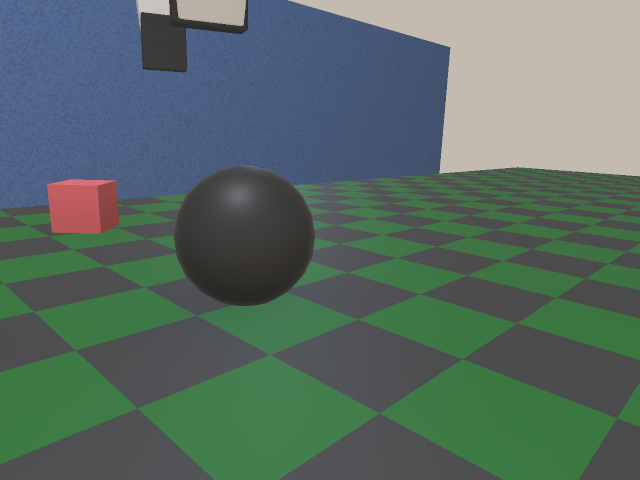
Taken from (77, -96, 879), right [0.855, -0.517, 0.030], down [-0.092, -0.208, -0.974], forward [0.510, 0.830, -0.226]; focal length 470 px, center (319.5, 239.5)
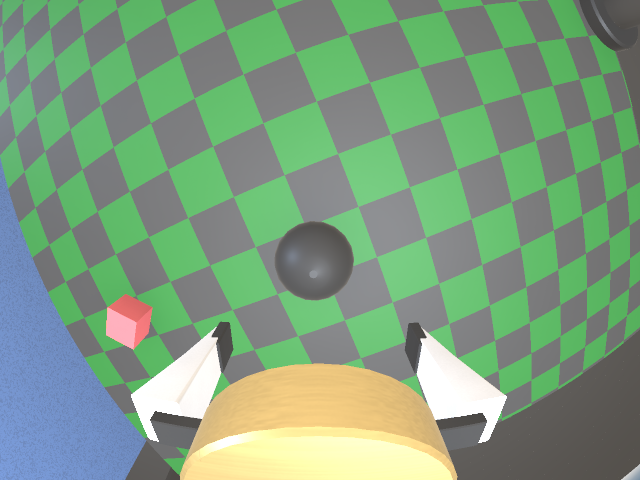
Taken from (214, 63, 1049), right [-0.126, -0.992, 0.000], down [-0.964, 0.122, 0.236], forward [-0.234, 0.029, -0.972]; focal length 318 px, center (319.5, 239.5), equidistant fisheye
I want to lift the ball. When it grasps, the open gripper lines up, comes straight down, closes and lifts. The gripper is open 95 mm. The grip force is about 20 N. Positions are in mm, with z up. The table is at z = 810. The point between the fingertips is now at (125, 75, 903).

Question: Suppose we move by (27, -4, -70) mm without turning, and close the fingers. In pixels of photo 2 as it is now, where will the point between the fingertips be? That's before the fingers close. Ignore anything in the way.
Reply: (319, 253)

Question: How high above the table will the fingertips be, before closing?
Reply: 23 mm

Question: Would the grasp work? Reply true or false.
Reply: true
